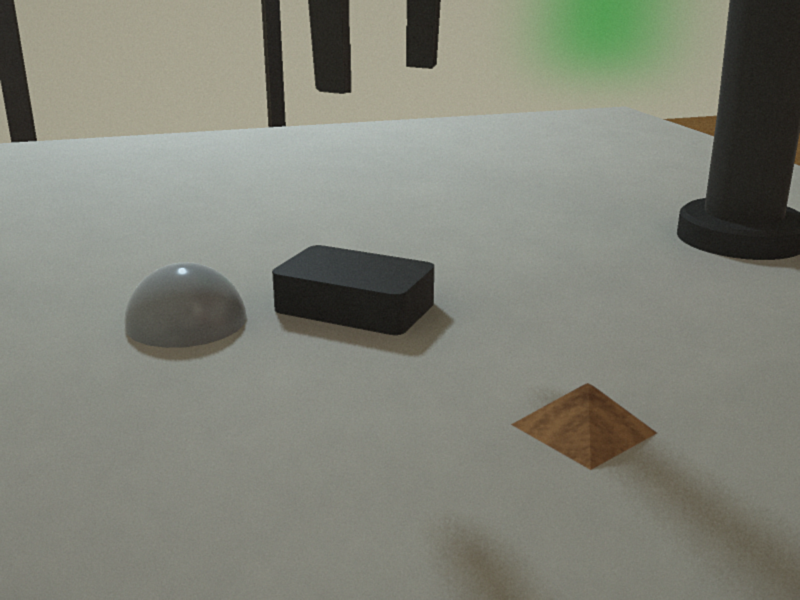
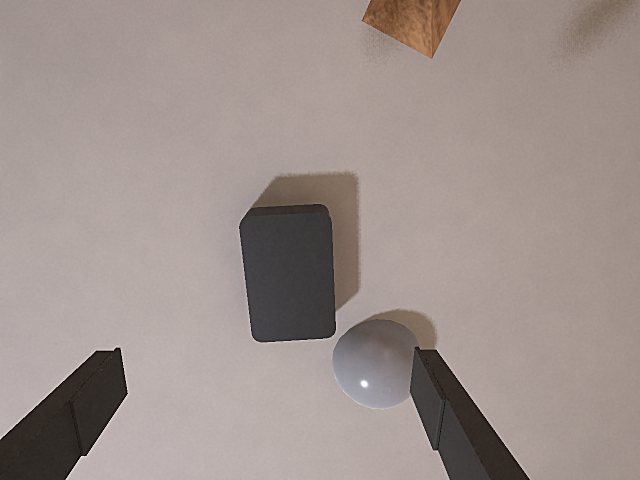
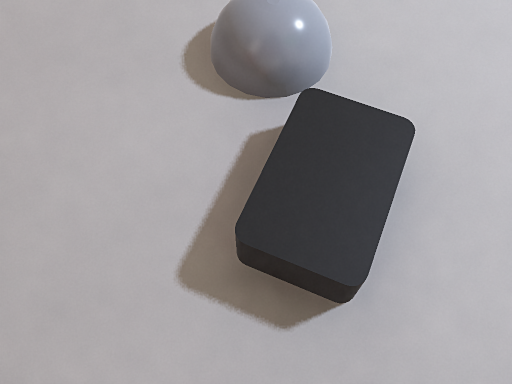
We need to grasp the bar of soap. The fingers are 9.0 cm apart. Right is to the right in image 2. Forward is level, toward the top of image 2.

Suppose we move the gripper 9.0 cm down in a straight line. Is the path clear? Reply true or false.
true
